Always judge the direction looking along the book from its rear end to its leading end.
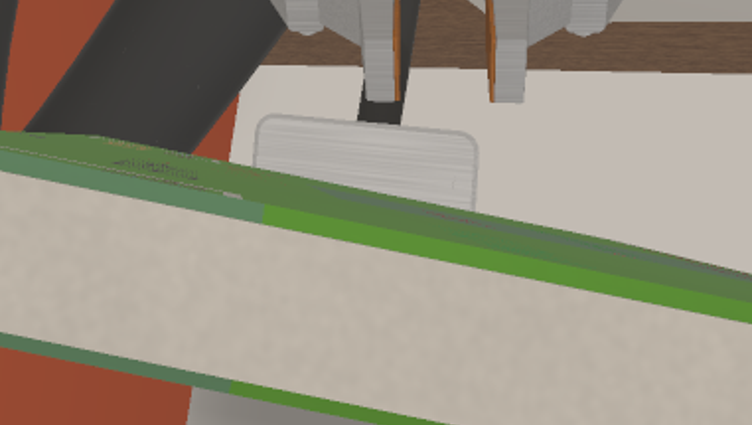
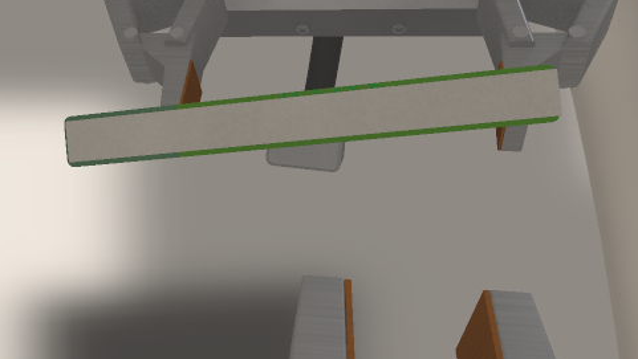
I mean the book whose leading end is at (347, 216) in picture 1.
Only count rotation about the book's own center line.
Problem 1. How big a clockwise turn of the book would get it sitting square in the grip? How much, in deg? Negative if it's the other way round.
-7
